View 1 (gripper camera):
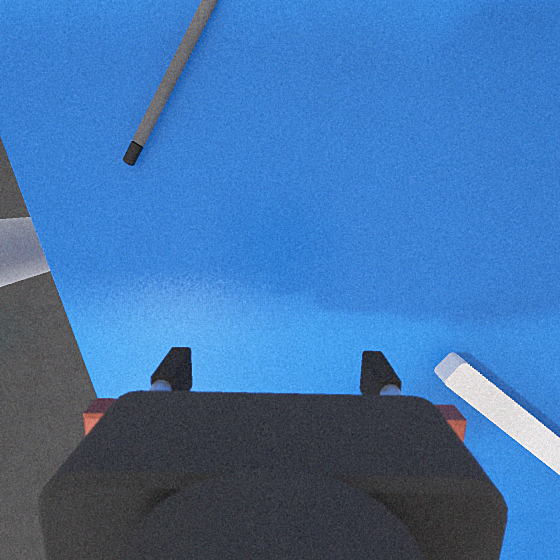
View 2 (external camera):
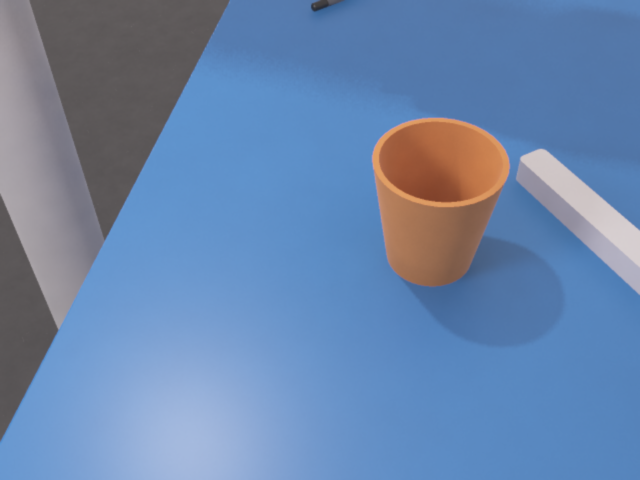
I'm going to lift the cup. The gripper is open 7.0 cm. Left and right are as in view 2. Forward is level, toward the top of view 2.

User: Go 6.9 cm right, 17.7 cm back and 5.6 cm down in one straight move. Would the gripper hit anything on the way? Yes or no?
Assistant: Yes
